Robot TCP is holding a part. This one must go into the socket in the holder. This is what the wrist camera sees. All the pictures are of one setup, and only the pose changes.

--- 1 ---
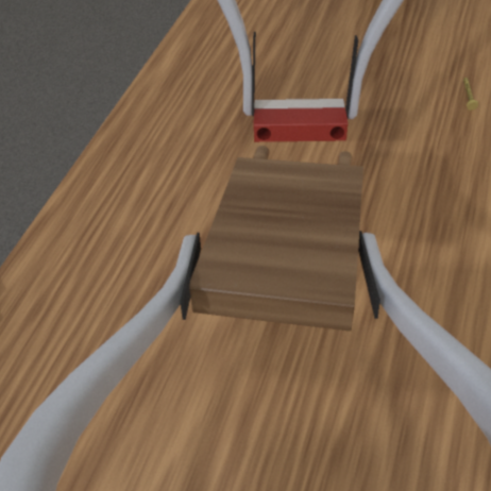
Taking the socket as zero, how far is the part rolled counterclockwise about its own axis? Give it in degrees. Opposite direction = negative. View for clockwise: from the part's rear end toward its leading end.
0.0
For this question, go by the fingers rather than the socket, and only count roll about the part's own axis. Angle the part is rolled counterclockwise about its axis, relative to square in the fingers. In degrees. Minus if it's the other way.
0.0
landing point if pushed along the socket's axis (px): (301, 117)
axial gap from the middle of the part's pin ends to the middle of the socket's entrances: 28.3 mm

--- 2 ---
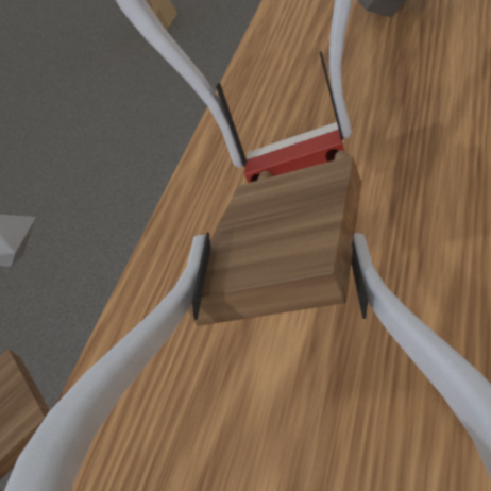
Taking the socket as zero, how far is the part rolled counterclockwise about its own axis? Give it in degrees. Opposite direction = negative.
1.0
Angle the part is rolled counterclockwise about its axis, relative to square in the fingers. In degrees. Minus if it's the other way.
20.8
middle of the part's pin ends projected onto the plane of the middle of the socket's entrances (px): (303, 163)
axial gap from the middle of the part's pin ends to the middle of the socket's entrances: 3.2 mm

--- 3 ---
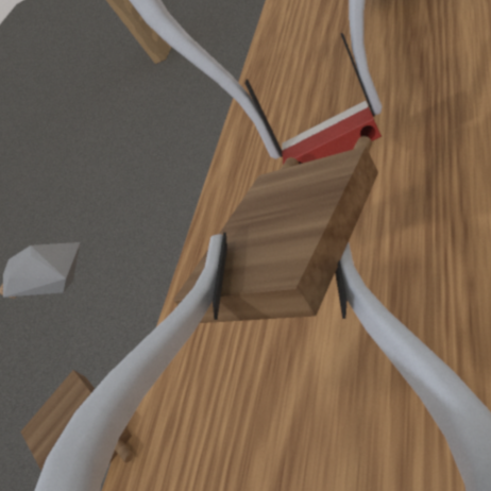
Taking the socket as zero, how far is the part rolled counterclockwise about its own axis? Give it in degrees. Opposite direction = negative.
0.1
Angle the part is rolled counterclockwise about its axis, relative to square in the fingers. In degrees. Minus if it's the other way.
30.3
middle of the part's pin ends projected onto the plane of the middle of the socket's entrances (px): (324, 138)
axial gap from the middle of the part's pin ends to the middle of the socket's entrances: 15.3 mm

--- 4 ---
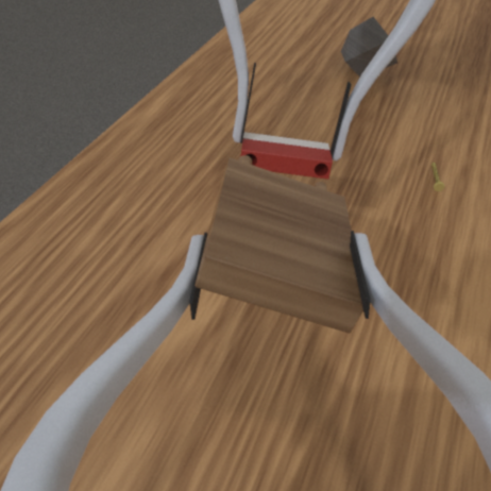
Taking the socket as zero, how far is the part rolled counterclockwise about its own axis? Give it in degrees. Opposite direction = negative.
-11.8
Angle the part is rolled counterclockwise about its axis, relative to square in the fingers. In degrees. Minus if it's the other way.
-20.8
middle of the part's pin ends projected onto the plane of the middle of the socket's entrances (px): (282, 151)
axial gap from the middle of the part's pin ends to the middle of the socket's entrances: 24.9 mm

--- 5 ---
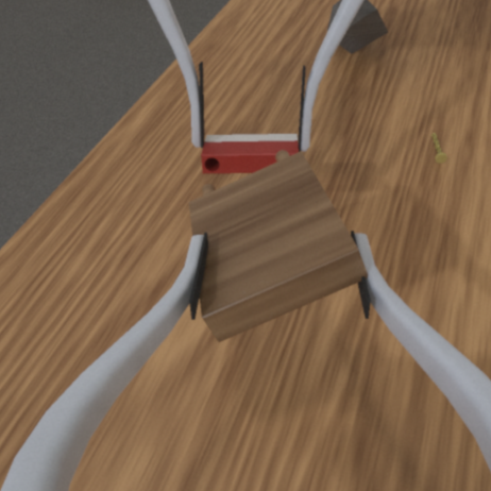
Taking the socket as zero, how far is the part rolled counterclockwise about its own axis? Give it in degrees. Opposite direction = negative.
20.9
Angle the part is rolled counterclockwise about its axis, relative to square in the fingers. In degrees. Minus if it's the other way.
20.9
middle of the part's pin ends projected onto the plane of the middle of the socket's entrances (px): (246, 159)
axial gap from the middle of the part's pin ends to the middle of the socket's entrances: 13.2 mm

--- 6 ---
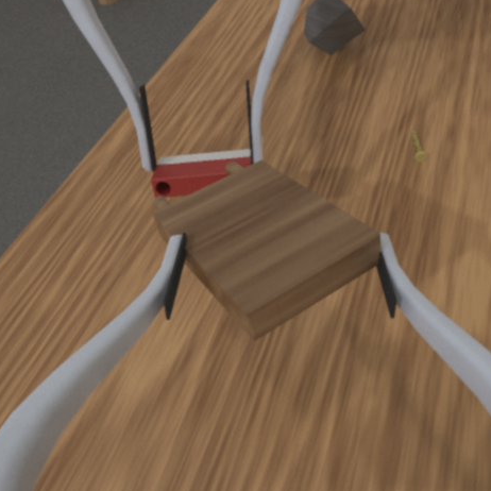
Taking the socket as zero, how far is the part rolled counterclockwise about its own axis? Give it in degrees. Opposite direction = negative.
6.6
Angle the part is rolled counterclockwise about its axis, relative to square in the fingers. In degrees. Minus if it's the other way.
11.7
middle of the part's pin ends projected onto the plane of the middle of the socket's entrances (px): (199, 173)
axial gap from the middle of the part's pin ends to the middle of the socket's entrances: 10.1 mm

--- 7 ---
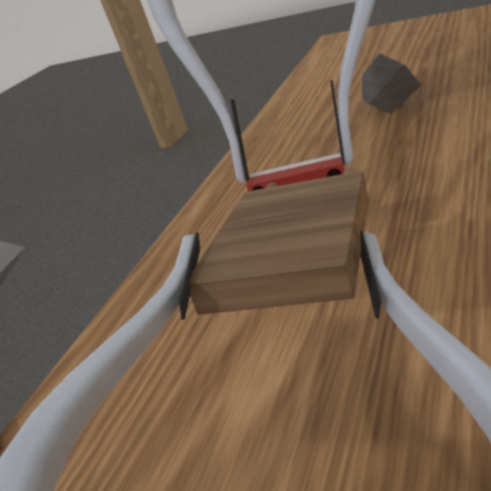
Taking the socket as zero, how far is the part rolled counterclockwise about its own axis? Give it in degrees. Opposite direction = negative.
0.7
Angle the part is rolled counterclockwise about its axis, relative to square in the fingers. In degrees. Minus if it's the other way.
14.8
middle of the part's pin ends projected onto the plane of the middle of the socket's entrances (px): (310, 178)
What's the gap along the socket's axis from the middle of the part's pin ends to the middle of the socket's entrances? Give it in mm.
Can't tell exactly from nearly end-on: about 0 to 11 mm. A look from the side would help.
